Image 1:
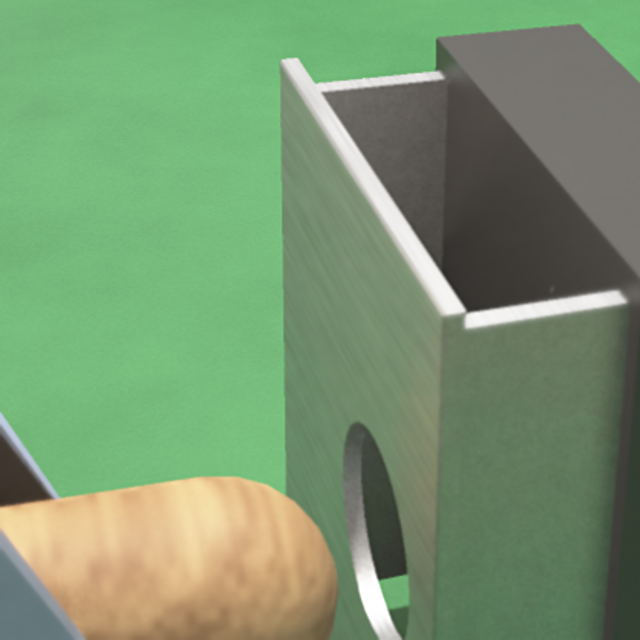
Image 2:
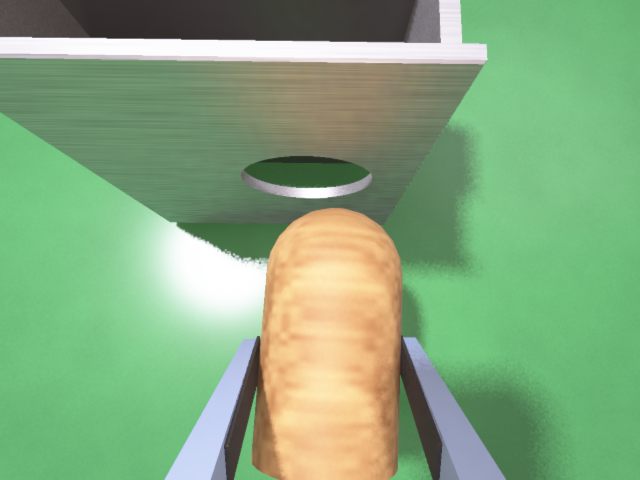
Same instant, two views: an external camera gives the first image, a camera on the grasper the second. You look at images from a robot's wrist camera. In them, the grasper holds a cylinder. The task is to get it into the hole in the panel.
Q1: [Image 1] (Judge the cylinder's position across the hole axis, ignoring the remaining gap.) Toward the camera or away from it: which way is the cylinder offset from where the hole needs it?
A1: Toward
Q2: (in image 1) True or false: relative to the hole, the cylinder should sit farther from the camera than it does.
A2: True
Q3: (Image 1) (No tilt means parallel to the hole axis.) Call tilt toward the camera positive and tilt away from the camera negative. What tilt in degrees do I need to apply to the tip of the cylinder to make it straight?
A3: -2°
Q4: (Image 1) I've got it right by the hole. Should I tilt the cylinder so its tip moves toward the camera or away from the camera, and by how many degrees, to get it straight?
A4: Tip away from the camera, 2°
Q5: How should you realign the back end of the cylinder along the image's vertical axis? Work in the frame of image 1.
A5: Tilt it down
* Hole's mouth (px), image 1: (374,535)
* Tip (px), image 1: (332,577)
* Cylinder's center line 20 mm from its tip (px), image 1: (177,604)
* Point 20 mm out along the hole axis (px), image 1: (227,565)
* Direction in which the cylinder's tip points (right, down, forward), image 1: [0.93, -0.10, 0.34]
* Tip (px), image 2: (337,211)
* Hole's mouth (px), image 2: (307,179)
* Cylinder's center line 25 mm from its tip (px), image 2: (331,318)
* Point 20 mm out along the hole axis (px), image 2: (305,262)
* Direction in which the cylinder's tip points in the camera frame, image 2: [0.06, -0.98, 0.18]
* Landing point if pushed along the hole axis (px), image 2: (337,179)
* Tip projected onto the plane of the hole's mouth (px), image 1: (390,565)
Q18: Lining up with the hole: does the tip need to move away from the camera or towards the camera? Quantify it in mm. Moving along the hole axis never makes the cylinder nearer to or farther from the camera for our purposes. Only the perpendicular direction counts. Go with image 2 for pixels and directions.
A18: 1 mm away
